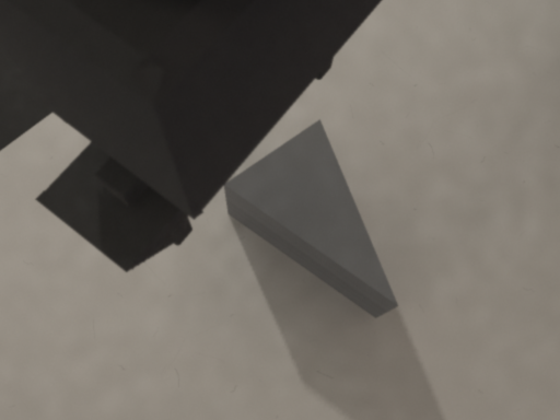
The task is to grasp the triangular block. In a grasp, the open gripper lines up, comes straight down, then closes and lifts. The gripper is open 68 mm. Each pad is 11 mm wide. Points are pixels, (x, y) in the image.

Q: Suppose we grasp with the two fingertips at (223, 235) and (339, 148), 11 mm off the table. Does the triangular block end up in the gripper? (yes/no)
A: yes
